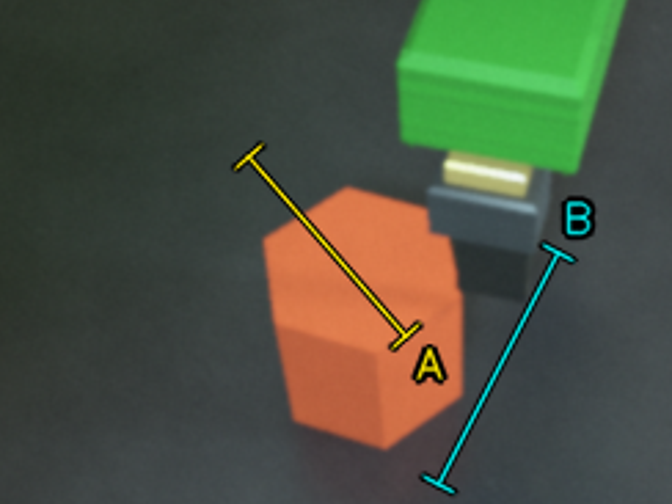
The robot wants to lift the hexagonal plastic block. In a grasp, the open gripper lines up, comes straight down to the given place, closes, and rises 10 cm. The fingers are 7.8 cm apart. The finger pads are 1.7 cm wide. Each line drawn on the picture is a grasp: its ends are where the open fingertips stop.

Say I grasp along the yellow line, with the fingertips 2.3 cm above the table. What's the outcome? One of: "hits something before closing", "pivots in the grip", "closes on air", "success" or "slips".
hits something before closing
